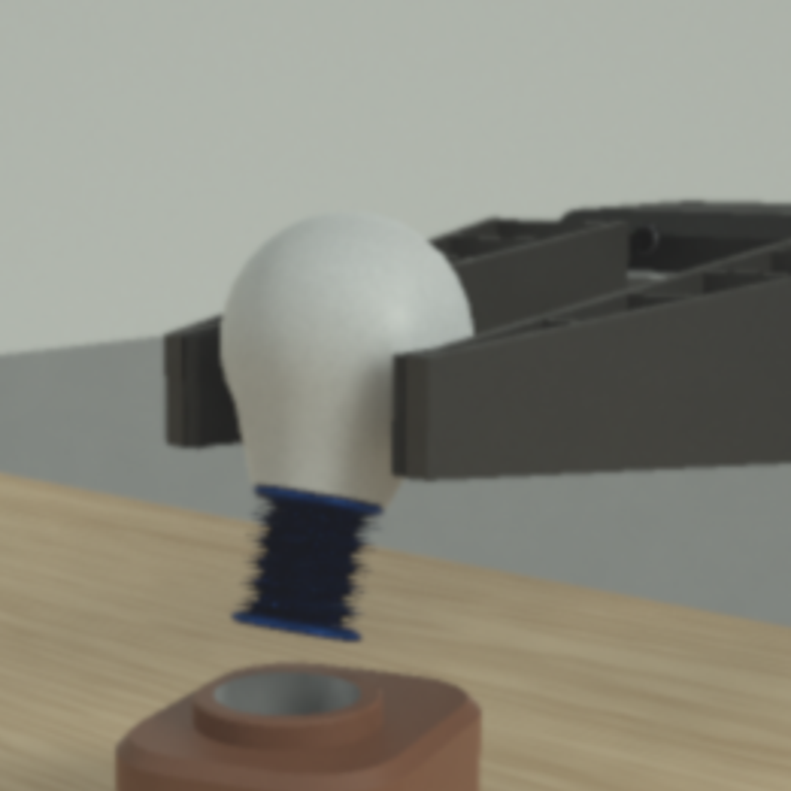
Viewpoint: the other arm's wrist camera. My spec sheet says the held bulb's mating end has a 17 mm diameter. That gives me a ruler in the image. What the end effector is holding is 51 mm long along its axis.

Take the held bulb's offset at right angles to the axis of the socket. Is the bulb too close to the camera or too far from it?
Too far
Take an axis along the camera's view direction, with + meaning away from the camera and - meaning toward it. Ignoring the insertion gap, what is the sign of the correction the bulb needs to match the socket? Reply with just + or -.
-
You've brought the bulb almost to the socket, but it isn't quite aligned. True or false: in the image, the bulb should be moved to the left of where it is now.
True
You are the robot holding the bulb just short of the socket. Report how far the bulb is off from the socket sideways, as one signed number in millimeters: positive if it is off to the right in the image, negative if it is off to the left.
+1.0 mm
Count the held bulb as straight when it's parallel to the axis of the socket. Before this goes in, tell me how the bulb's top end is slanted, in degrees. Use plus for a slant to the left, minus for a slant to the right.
-10°
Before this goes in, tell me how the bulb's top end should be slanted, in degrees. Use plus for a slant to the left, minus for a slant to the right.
+10°
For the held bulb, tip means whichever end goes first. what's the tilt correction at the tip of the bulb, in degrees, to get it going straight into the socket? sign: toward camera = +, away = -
-13°
